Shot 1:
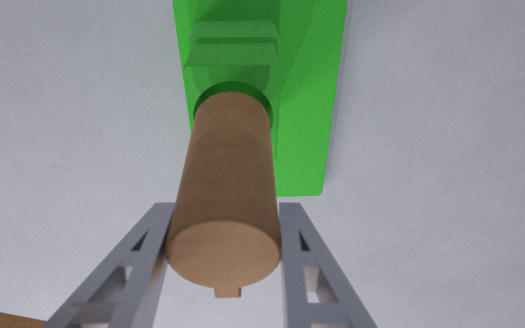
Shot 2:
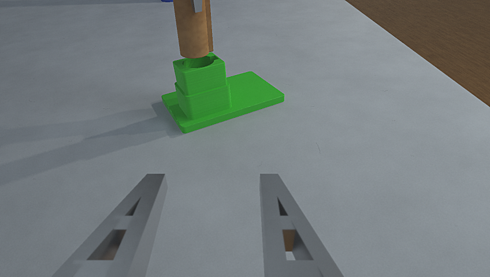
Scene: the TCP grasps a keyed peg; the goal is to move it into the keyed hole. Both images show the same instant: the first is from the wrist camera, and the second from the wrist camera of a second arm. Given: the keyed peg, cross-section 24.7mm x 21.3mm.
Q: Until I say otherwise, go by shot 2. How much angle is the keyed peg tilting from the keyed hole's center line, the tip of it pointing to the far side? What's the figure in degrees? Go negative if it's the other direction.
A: -1
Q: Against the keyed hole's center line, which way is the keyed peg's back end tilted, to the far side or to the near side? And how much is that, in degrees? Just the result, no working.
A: Far side, 1°
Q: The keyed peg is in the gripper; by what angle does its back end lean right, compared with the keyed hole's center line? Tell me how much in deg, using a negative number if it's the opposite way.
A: 3
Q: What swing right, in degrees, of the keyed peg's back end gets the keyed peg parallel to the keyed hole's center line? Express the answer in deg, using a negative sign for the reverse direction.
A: -3
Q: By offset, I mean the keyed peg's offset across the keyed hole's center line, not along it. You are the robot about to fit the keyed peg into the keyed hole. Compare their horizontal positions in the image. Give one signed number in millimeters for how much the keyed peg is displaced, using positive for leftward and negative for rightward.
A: +2 mm
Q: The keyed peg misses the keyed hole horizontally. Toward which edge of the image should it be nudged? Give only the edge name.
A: right
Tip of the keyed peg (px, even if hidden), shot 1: (232, 124)
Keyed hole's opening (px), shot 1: (233, 118)
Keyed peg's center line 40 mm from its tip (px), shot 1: (225, 235)
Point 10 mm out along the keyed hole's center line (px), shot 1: (232, 136)
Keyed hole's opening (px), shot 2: (198, 61)
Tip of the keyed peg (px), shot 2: (194, 53)
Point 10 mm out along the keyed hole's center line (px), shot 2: (196, 48)
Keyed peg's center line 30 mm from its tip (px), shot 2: (190, 11)
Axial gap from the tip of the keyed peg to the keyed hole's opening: 7 mm
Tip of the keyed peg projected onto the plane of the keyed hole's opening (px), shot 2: (196, 62)
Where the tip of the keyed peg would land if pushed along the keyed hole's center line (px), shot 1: (233, 113)
